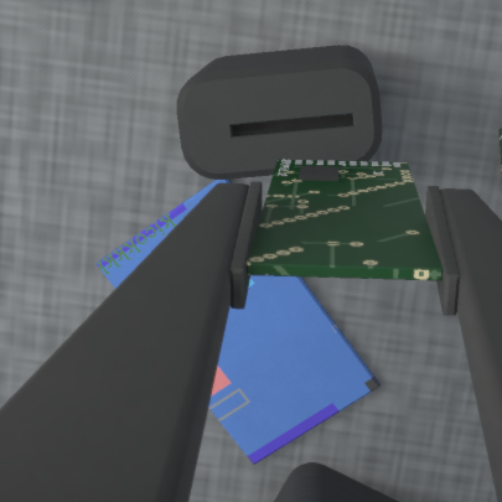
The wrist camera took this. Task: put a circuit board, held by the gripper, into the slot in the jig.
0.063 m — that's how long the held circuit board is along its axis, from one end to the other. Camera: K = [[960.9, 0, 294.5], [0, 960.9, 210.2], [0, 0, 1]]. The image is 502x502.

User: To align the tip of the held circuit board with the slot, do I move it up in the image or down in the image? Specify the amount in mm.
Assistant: 4.2 mm up
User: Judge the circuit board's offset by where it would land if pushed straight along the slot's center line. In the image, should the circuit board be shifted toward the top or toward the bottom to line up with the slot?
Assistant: Toward the top
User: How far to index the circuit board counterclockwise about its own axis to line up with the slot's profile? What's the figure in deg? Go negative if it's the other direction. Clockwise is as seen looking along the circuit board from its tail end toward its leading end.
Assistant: 7
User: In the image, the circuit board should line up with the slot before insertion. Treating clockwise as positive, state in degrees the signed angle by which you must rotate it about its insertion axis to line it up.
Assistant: -7°
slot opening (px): (291, 125)
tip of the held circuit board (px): (342, 164)
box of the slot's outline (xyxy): [230, 113, 353, 137]
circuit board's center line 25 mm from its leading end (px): (342, 197)
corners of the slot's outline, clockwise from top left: (230, 125), (352, 113), (353, 125), (231, 137)
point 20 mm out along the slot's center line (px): (286, 144)
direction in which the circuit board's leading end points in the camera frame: [0.04, -0.26, 0.97]
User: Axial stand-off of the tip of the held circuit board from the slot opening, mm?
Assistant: Can't tell exactly when looking along the axis: roughly 0 to 21 mm. A side view would settle it.
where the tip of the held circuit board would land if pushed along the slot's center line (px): (341, 146)
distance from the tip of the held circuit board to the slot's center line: 11.0 mm
